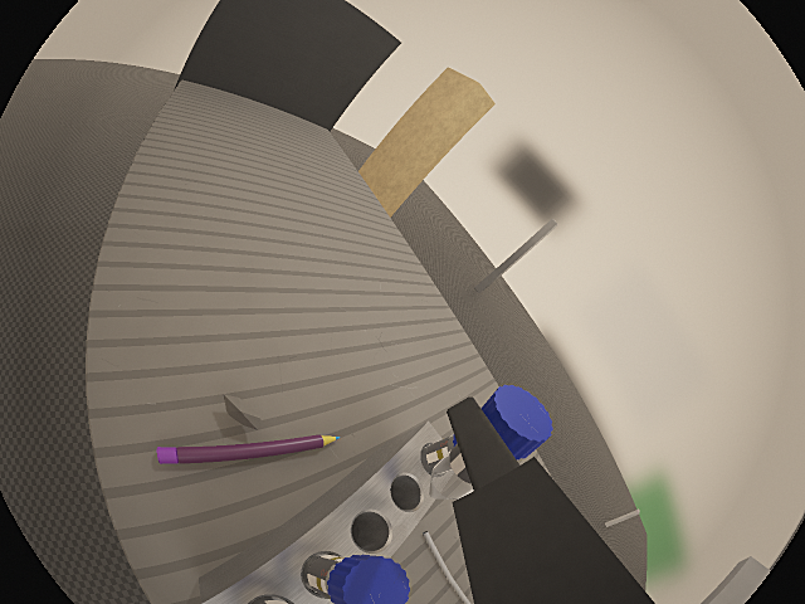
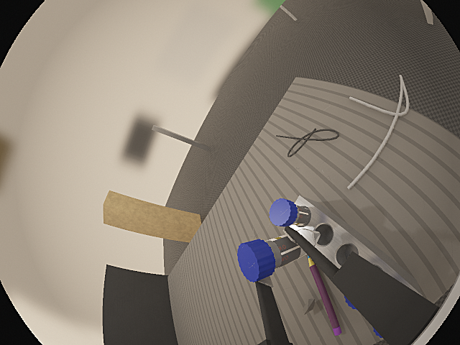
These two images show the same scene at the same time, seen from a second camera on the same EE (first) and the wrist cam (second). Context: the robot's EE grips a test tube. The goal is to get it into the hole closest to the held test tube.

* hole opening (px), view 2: (322, 234)
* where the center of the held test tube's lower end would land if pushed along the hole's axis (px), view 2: (326, 234)
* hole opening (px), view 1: (407, 492)
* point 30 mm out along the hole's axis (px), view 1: (439, 484)
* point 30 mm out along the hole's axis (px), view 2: (311, 234)
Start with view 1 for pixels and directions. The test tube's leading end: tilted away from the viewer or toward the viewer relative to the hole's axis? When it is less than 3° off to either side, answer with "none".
away
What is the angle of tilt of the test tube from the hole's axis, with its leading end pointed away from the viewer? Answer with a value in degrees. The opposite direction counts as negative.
12
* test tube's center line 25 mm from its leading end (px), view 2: (302, 241)
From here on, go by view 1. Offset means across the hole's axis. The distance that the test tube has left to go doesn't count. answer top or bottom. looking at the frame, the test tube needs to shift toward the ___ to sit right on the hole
top
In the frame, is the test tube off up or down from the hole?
down
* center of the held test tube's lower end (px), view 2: (318, 234)
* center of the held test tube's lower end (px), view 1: (433, 494)
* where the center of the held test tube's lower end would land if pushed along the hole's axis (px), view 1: (407, 499)
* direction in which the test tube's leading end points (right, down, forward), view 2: [0.90, -0.02, 0.44]
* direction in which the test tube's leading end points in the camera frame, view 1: [-0.38, 0.81, 0.44]
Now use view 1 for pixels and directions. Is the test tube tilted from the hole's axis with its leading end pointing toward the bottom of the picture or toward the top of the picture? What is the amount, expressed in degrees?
15° down
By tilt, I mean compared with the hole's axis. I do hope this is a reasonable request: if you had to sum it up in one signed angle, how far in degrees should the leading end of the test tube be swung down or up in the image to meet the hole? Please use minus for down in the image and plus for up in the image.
+15°
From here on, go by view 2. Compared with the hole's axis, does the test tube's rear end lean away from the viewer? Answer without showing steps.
yes
